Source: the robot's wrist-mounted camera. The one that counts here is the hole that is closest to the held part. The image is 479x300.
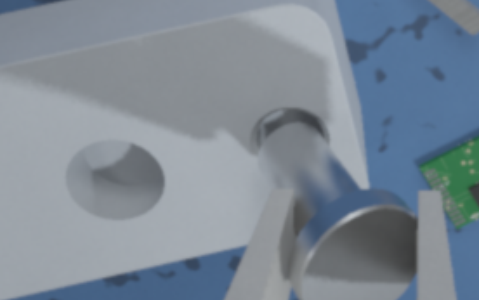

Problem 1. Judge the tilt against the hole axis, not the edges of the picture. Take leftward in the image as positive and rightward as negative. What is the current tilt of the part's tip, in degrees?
22°
